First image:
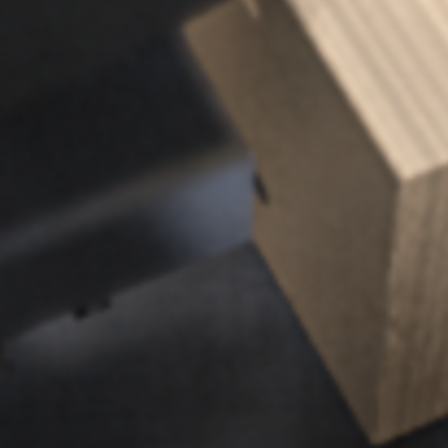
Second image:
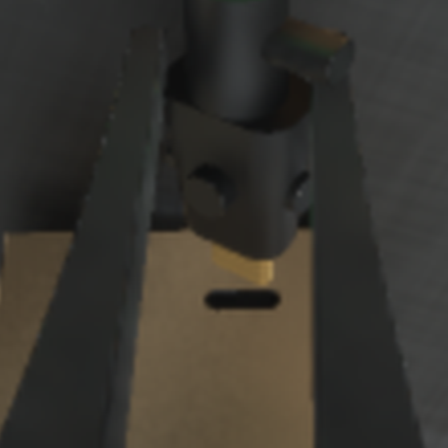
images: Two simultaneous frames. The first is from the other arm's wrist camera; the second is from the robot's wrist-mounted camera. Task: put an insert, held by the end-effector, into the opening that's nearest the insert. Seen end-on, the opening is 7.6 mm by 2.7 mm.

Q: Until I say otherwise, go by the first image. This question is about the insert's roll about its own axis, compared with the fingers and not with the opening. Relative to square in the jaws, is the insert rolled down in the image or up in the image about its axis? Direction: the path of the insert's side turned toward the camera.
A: down
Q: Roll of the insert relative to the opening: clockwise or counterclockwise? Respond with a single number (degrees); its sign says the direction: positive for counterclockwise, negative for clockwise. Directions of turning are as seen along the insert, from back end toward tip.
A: -33
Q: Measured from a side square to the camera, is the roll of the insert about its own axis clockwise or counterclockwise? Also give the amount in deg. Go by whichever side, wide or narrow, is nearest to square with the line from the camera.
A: 2° counterclockwise
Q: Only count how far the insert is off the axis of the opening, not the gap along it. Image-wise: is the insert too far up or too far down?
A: Too far up
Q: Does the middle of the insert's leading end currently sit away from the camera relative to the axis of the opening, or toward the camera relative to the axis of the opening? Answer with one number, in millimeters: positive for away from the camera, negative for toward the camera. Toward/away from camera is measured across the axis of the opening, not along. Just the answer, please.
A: -1.2
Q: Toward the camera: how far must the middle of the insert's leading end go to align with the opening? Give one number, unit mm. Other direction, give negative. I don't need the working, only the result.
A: -1.2
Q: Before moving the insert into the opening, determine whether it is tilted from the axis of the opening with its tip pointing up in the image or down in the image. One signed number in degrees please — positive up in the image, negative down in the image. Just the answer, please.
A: 0
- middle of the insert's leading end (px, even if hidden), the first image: (188, 183)
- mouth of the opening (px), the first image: (249, 170)
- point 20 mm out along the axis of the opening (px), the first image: (46, 251)
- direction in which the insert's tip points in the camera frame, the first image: [0.90, -0.41, 0.18]
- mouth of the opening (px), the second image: (242, 299)
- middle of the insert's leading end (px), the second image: (241, 269)
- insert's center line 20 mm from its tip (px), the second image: (238, 114)
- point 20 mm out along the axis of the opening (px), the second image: (239, 152)
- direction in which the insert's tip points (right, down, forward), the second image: [0.03, 0.81, 0.58]
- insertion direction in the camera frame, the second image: [0.03, 0.81, 0.58]
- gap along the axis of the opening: 6.0 mm
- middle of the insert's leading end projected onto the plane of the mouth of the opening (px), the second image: (242, 310)
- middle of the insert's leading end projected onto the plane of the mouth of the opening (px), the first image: (248, 159)
